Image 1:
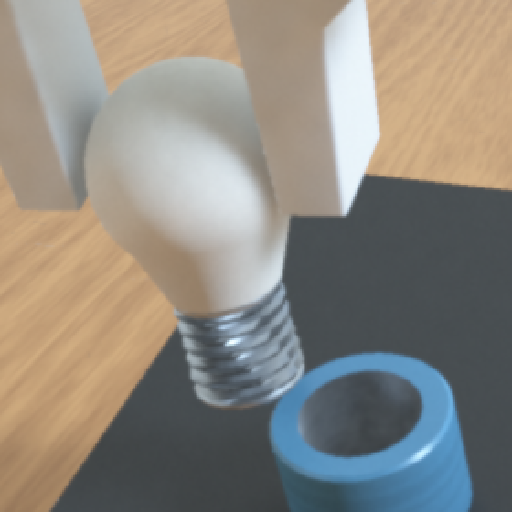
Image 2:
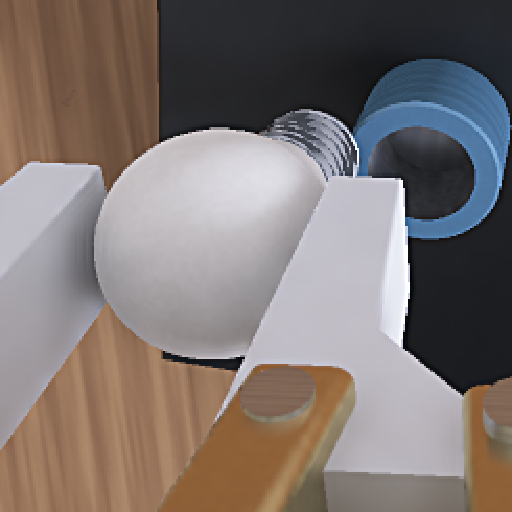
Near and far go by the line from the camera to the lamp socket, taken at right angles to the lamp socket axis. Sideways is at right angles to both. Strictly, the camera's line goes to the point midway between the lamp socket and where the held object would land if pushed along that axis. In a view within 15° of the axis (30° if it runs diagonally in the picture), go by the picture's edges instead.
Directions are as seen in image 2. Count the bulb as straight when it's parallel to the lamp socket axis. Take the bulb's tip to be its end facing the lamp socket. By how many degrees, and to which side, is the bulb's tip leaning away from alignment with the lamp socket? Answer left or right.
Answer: 7.8 degrees, right
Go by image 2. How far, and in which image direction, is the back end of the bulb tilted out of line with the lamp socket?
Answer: 7.8° to the left
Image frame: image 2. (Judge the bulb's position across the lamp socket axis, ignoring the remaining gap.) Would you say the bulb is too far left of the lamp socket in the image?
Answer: Yes
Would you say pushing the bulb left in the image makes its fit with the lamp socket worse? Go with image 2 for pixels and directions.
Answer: Yes
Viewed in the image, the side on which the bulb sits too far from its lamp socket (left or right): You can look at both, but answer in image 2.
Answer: Left
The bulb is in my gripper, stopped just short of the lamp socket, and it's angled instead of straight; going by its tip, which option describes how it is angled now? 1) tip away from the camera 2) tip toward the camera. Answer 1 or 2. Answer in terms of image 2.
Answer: 1
